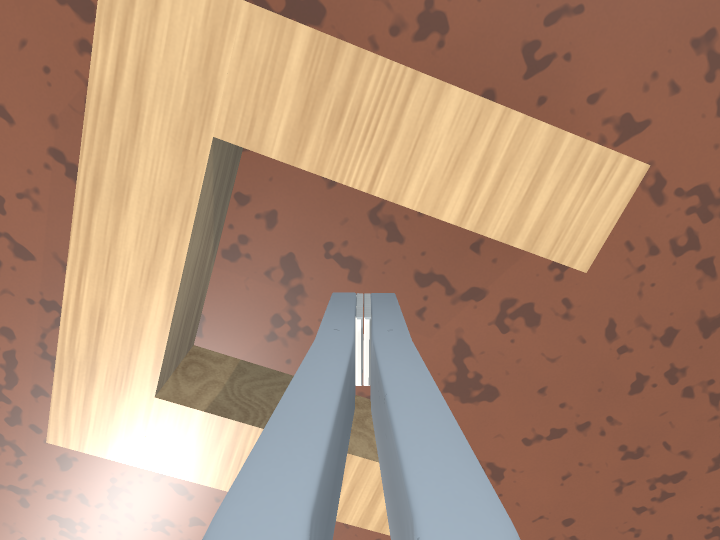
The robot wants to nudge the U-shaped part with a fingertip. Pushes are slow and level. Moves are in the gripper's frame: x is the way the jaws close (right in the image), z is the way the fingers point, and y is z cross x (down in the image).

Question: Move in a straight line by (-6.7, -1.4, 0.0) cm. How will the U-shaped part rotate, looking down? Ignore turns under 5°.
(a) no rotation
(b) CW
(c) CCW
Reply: a
